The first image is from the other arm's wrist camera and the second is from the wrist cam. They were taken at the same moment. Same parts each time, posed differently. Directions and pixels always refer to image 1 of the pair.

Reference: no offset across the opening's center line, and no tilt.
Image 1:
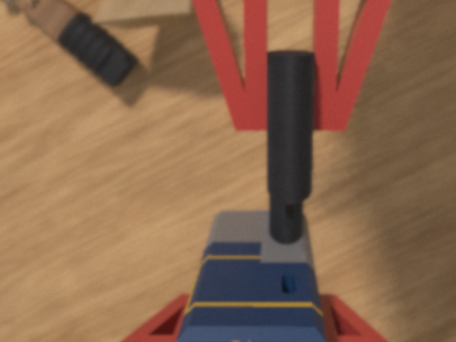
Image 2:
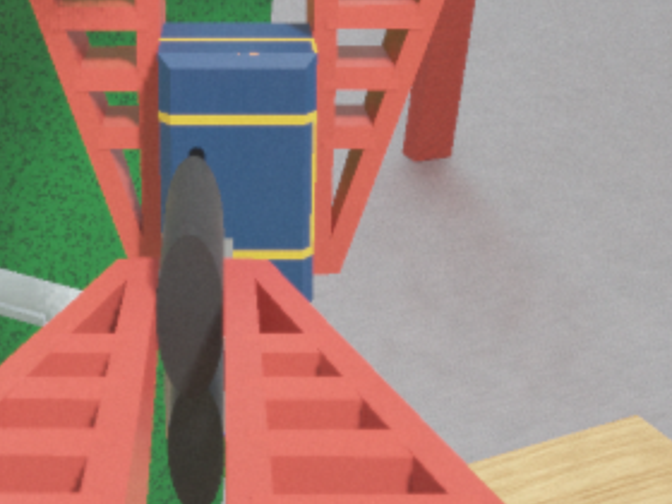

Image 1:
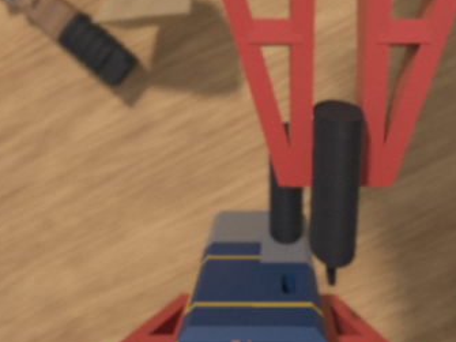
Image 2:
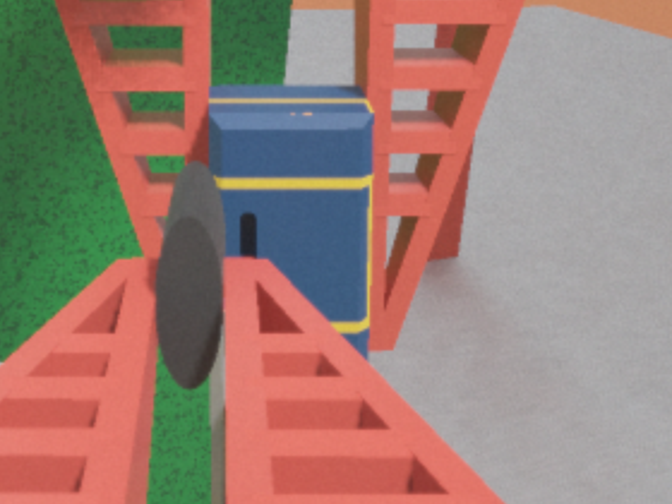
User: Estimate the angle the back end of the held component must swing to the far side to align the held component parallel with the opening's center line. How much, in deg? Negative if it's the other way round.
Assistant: 2

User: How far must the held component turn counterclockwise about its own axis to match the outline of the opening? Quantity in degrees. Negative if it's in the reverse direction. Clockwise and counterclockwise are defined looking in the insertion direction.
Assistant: 0

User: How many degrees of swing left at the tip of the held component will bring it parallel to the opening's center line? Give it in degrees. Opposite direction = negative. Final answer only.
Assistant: -1

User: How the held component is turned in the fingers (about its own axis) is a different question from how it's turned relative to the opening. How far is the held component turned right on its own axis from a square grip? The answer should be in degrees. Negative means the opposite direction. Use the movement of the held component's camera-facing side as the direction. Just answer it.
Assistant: 0

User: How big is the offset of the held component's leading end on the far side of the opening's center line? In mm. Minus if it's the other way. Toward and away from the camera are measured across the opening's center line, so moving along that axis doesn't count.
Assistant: -3.3

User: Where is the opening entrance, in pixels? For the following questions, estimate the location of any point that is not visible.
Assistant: (288, 283)

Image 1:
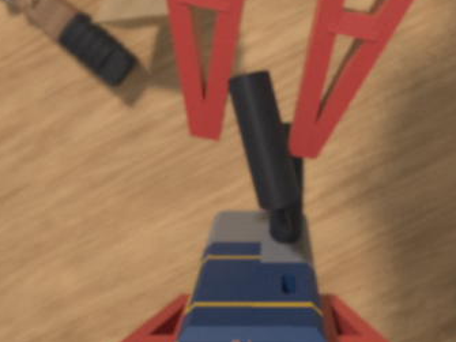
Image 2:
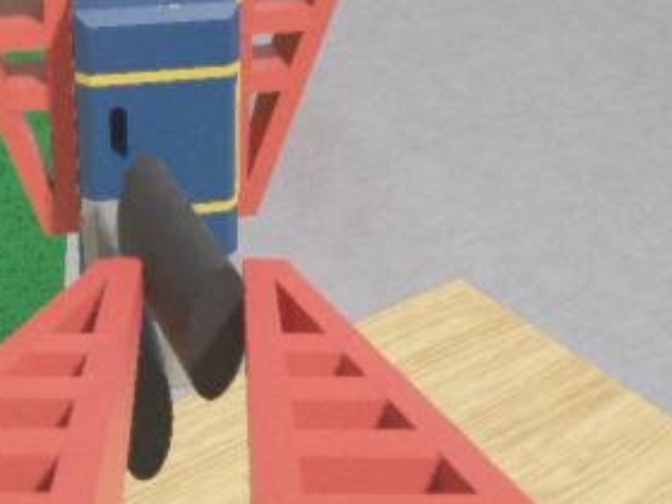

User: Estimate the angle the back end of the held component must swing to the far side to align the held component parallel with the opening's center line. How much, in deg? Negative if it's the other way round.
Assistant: -8

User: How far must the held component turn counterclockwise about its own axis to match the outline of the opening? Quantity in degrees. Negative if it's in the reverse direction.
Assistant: 0

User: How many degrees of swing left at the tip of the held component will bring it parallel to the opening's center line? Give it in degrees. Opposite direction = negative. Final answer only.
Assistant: 15

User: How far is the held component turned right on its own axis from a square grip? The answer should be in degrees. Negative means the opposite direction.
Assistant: -3

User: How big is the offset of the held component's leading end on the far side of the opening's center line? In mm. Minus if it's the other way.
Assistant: 3.9

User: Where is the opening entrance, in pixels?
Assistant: (288, 283)

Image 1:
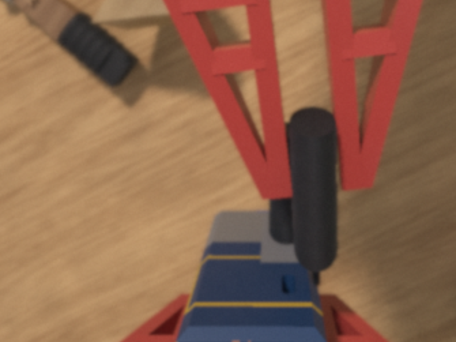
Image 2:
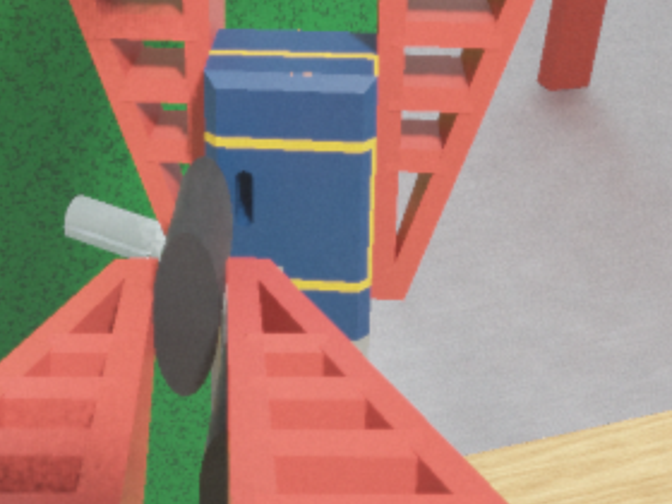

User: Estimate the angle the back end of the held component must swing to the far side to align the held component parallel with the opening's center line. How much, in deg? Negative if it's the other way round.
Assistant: 5

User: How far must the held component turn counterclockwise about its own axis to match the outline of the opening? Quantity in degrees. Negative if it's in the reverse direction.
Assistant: 2

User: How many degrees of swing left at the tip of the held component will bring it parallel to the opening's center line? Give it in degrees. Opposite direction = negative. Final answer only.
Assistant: 2

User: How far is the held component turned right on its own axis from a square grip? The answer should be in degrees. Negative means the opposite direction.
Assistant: -2

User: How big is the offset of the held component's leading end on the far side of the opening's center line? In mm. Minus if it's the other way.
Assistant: 1.5

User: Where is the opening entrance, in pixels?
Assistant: (288, 283)
